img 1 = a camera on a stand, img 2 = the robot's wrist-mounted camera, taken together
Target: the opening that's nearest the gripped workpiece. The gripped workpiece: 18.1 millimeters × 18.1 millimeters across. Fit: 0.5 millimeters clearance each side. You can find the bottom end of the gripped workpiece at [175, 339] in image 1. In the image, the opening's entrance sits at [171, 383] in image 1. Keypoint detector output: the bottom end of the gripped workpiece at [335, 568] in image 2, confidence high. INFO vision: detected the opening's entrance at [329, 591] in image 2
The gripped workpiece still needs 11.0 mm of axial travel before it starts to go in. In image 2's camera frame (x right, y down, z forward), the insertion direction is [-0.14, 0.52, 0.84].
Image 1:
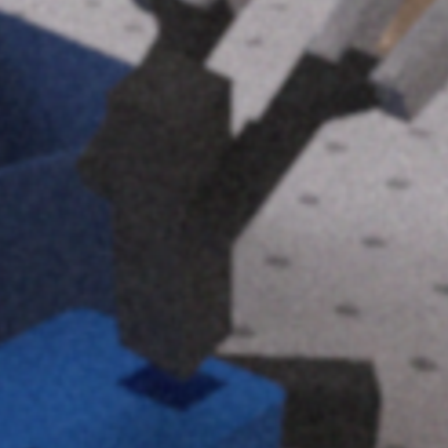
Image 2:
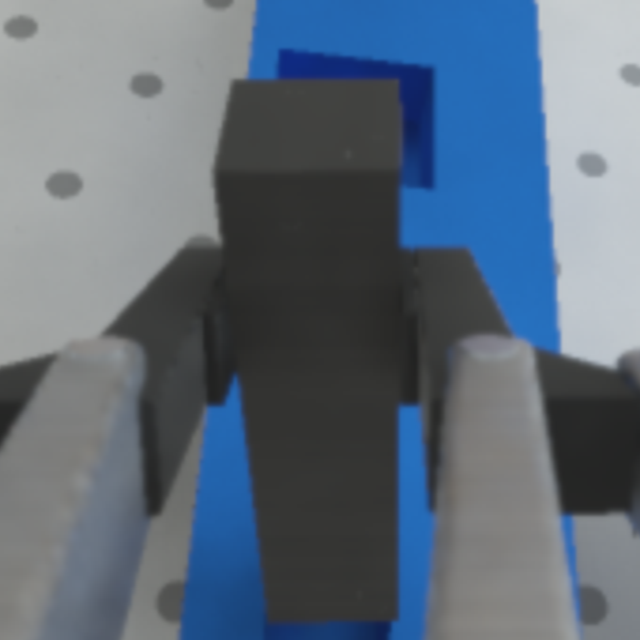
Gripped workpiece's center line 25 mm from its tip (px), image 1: [173, 260]
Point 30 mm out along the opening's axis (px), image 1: [179, 262]
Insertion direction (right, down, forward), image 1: [0.00, 0.93, 0.36]
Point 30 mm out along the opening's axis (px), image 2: [352, 522]
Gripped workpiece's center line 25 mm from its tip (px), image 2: [328, 450]
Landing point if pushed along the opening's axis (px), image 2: [327, 591]
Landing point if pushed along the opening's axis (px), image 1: [172, 383]
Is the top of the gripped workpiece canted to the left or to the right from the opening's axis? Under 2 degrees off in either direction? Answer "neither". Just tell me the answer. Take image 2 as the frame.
Left
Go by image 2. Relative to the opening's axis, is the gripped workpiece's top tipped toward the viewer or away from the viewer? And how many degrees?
16 degrees away
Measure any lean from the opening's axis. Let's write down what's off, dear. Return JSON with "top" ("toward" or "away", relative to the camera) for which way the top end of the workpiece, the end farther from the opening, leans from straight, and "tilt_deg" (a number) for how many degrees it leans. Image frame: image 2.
{"top": "away", "tilt_deg": 16}
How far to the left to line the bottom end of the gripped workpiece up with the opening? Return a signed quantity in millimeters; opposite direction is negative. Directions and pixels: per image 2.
-0.3
